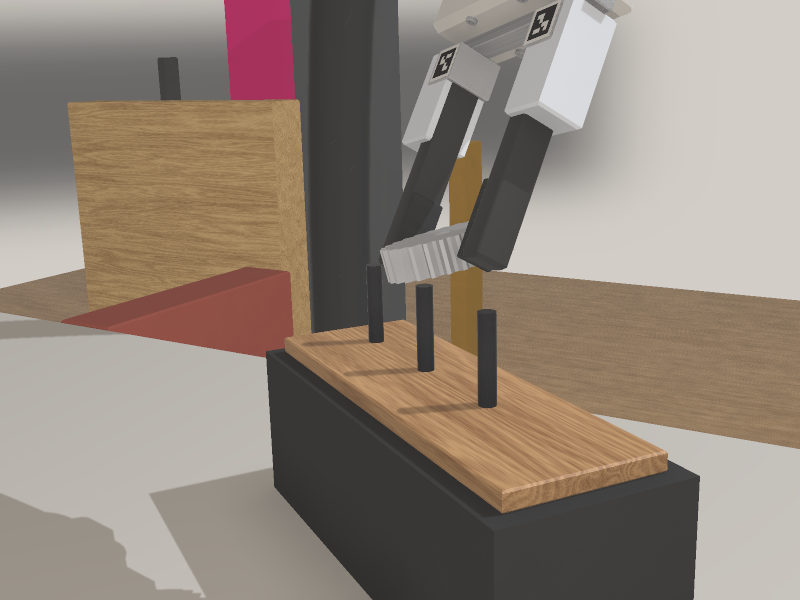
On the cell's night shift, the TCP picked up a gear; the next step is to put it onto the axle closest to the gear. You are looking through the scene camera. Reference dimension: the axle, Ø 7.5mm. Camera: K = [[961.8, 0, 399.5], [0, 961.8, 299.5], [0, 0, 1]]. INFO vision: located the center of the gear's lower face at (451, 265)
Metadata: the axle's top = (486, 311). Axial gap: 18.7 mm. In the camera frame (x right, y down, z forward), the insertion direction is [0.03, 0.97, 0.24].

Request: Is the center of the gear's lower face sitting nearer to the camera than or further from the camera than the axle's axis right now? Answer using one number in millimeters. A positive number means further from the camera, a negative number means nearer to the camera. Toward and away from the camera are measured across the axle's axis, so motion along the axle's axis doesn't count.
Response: -1.9
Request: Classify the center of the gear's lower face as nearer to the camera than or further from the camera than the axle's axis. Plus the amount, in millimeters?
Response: Nearer, 1.9 mm
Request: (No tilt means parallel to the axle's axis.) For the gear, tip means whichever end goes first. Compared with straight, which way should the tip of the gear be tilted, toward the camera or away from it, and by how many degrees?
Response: Away from the camera, 4°
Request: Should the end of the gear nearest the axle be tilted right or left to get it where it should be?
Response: left
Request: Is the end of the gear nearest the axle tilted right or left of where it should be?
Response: right
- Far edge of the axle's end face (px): (486, 308)
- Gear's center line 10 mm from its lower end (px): (444, 239)
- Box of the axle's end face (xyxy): [477, 308, 496, 313]
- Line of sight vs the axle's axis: 75 deg
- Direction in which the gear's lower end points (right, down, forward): [0.26, 0.95, 0.14]
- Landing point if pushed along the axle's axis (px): (451, 312)
